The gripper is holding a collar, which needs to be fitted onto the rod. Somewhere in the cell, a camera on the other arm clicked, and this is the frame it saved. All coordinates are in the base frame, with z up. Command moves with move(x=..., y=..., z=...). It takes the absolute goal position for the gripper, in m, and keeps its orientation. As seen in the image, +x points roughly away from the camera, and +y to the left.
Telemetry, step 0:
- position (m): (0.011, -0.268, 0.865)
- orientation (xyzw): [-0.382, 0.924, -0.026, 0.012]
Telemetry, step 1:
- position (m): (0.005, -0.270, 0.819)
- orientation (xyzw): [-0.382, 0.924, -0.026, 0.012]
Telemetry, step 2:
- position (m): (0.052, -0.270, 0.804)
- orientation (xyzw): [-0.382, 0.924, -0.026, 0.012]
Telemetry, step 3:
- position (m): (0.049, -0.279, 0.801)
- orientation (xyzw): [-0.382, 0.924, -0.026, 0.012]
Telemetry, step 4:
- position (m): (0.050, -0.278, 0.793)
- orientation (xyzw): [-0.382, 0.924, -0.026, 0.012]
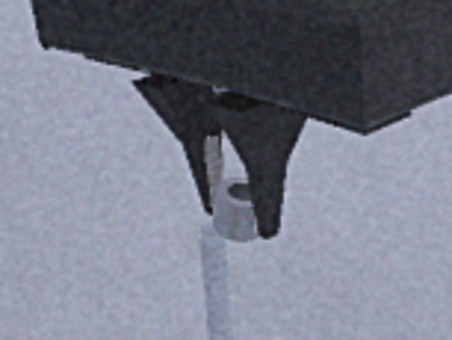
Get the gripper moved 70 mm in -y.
move(x=0.050, y=-0.348, z=0.793)
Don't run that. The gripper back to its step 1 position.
move(x=0.005, y=-0.270, z=0.819)
